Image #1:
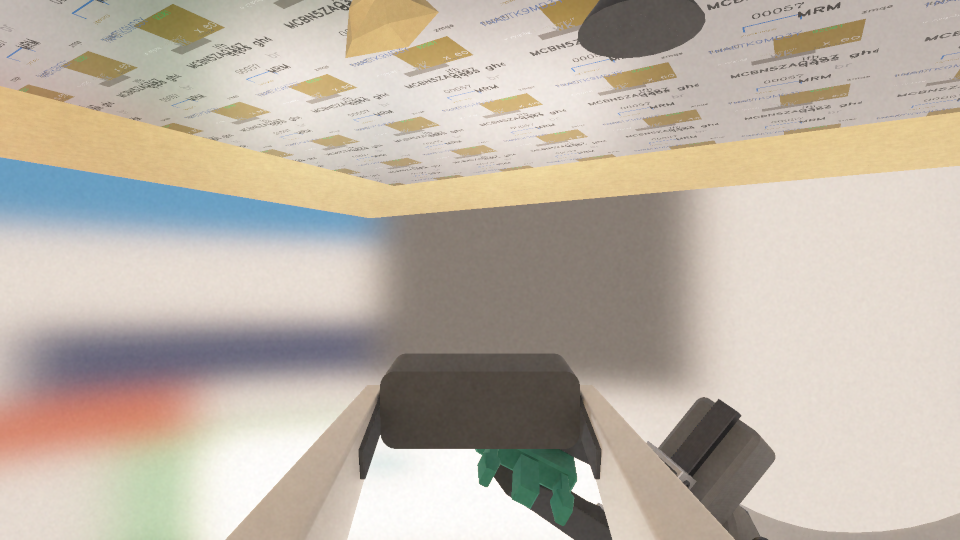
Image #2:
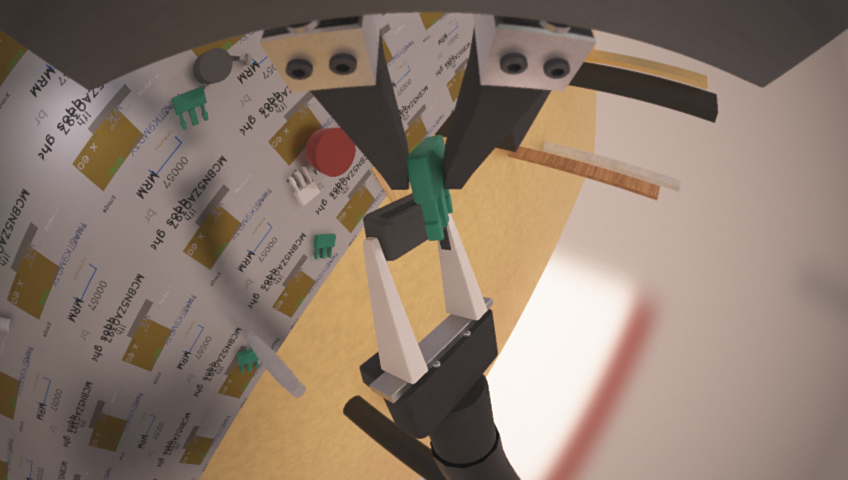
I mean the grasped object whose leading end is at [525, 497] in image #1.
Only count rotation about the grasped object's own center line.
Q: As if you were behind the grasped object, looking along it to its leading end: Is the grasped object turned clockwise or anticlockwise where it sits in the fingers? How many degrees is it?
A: 13° clockwise
